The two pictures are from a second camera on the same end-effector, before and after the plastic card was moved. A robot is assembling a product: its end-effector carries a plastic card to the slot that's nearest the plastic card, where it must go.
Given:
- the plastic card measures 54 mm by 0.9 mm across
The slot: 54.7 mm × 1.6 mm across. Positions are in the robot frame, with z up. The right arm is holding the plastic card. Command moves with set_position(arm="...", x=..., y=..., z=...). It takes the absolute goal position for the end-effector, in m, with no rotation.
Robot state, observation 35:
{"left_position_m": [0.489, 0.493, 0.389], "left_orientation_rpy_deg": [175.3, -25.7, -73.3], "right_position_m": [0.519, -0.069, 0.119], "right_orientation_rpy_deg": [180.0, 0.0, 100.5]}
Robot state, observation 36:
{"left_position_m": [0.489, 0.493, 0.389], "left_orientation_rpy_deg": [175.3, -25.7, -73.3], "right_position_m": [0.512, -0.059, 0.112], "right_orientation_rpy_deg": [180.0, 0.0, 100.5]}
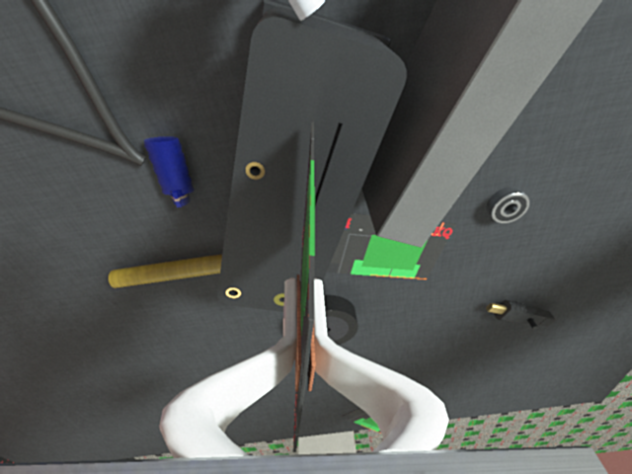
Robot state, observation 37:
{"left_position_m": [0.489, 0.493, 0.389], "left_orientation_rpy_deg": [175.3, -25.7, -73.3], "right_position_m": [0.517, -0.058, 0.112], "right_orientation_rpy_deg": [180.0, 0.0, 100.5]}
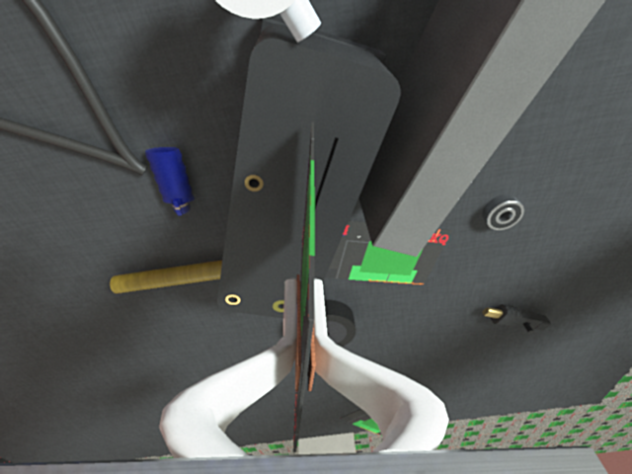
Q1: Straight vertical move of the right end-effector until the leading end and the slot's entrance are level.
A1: set_position(arm="right", x=0.517, y=-0.058, z=0.107)
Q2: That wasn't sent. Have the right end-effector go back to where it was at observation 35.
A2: set_position(arm="right", x=0.519, y=-0.069, z=0.119)
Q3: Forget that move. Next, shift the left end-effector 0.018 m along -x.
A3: set_position(arm="left", x=0.471, y=0.493, z=0.389)
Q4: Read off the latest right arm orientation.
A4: [180.0, 0.0, 100.5]
